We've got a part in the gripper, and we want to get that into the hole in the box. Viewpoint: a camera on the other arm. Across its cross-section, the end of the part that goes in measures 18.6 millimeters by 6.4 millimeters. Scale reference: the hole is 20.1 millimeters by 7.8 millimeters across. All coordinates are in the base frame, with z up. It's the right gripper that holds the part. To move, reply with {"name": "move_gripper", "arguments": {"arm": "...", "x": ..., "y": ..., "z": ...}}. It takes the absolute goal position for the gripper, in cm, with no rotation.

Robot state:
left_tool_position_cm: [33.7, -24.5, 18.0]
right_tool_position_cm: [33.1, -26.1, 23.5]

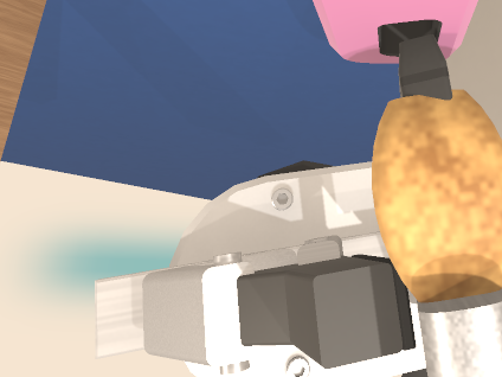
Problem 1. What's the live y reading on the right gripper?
-26.1 cm
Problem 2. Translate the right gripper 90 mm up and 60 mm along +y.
{"name": "move_gripper", "arguments": {"arm": "right", "x": 33.1, "y": -20.1, "z": 32.5}}
